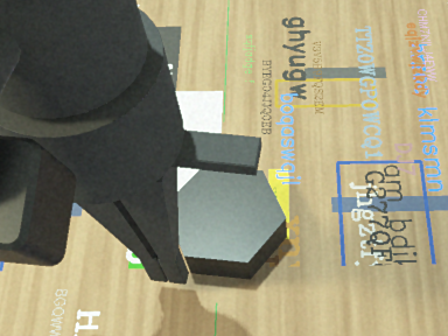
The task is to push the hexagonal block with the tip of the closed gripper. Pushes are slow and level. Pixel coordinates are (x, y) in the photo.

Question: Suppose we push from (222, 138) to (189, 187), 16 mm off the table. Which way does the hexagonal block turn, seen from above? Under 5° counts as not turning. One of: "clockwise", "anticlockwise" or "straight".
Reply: anticlockwise
